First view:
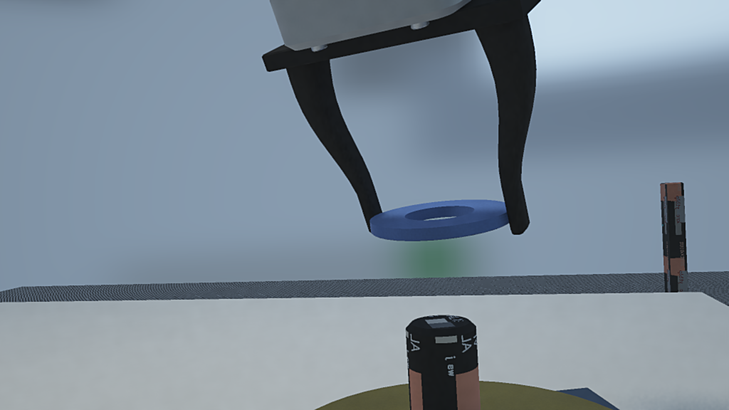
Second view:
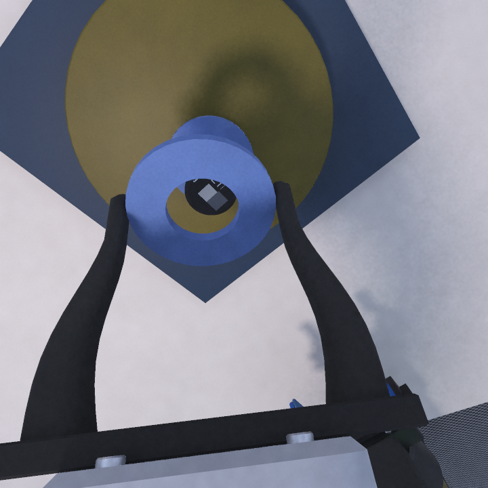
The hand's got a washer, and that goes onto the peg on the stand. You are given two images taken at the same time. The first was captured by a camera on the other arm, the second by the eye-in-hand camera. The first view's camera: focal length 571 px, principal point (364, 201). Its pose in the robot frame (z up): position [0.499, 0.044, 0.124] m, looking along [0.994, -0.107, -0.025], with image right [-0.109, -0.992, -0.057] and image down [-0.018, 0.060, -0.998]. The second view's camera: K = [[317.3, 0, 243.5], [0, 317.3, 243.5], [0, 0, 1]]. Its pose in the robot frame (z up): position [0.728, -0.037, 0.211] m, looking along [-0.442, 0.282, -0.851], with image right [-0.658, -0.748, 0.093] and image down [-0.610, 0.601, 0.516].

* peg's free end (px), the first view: (440, 321)
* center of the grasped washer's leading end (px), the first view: (440, 224)
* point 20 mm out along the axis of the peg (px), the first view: (437, 263)
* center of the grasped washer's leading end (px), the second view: (202, 205)
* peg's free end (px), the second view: (211, 193)
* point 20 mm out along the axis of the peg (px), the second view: (211, 212)
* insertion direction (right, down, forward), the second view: [-0.09, -0.52, 0.85]
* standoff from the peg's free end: 32.5 mm
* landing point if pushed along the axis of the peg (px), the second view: (204, 174)
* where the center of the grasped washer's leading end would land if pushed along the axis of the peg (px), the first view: (445, 315)
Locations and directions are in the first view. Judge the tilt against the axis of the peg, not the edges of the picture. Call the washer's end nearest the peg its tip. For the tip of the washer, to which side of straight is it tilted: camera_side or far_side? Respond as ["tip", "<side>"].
["tip", "far_side"]
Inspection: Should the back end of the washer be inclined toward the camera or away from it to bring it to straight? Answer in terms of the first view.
The back end should be inclined 7° away from the camera.
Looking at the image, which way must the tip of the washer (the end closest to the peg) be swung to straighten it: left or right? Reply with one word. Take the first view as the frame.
left
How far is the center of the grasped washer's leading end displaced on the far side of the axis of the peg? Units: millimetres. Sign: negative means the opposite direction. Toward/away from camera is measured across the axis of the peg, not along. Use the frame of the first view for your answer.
+9.0
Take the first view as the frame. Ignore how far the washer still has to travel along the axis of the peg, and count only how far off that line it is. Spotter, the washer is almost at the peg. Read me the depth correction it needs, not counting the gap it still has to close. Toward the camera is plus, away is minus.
+9.0 mm
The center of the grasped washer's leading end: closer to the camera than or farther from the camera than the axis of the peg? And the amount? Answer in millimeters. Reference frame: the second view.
closer, 8.7 mm
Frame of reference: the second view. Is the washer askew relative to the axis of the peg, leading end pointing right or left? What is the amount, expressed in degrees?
left, 1 deg
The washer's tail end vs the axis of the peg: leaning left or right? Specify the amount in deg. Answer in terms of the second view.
right, 1 deg
